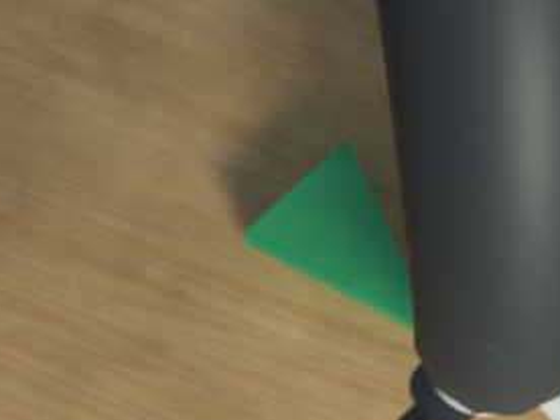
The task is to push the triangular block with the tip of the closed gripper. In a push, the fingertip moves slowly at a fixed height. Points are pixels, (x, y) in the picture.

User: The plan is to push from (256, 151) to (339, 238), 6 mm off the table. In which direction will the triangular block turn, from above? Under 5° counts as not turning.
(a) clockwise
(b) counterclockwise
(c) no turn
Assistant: c
